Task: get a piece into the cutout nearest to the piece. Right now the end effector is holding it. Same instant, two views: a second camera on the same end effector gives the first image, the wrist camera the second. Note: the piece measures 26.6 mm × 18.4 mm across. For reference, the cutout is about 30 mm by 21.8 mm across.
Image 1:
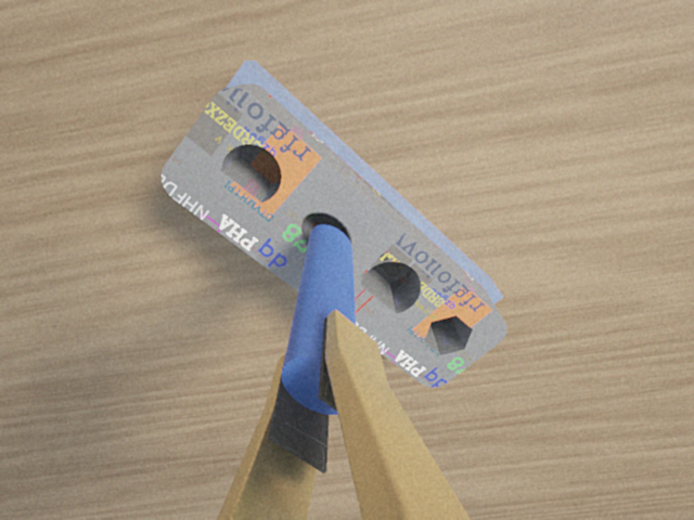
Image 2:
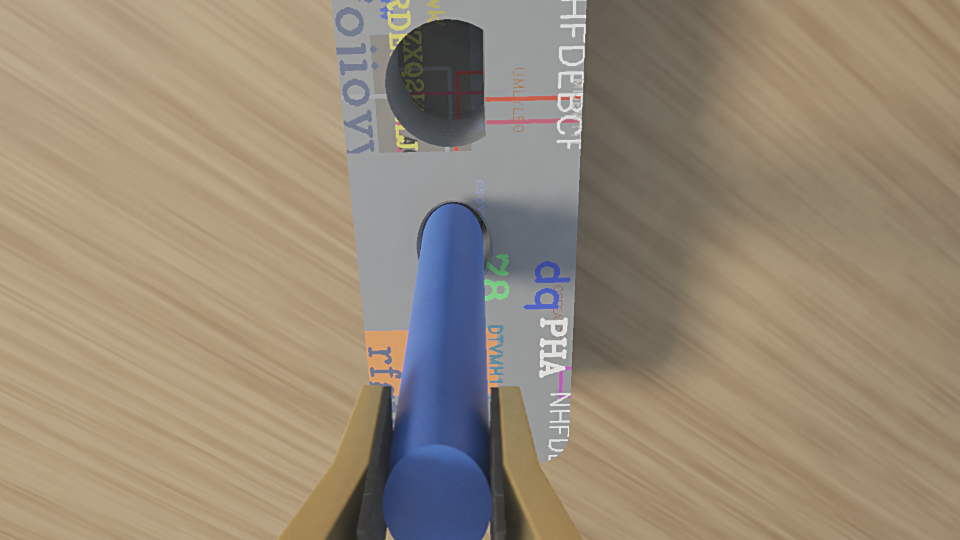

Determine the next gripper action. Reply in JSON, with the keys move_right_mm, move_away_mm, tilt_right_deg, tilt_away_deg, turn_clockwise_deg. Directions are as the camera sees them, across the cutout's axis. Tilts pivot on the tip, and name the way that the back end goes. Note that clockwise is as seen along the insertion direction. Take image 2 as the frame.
{"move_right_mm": 0.7, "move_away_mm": 4.1, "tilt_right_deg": 0, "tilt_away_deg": 0, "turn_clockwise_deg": -2}
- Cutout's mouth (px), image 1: (325, 235)
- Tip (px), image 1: (331, 244)
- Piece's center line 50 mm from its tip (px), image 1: (327, 291)
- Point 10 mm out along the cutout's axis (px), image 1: (324, 242)
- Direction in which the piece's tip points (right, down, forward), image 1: [0.00, -0.43, 0.90]
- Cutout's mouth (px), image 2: (454, 248)
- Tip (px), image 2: (452, 244)
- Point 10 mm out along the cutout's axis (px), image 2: (454, 262)
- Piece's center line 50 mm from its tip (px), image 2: (447, 330)
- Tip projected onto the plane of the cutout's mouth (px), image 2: (453, 236)
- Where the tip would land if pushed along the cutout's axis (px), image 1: (331, 239)
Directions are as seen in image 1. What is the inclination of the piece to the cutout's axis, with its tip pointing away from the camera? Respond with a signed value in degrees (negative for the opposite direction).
0.0
